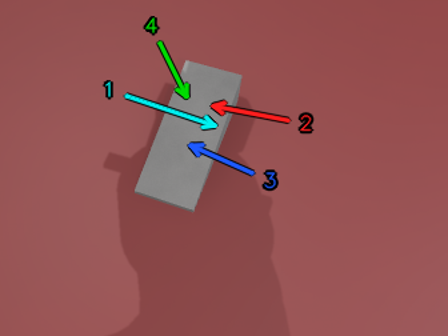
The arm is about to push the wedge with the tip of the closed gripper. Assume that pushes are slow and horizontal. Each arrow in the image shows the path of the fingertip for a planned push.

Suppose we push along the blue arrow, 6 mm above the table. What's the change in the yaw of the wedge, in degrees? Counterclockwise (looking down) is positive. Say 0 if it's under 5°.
-19
